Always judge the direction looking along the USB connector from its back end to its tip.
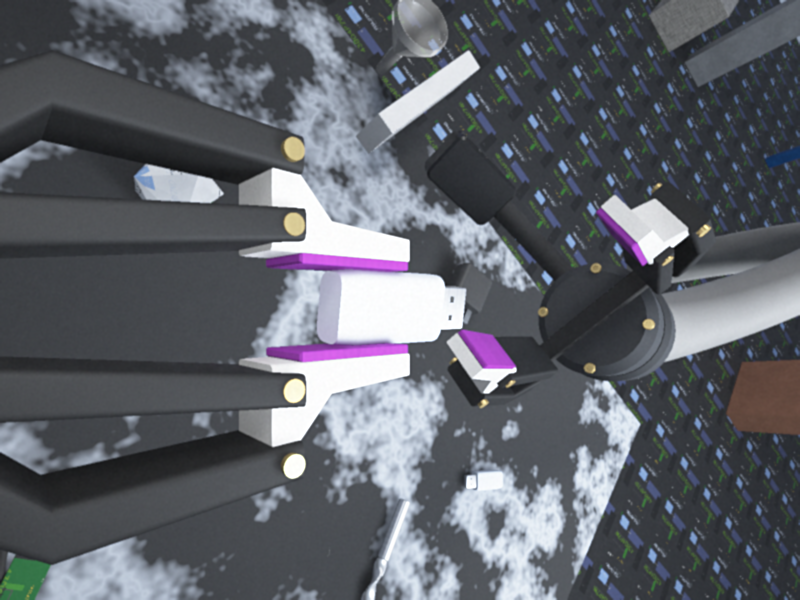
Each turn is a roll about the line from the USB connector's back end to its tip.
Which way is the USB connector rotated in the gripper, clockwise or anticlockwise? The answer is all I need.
clockwise
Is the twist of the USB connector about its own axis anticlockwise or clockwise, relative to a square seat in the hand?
clockwise
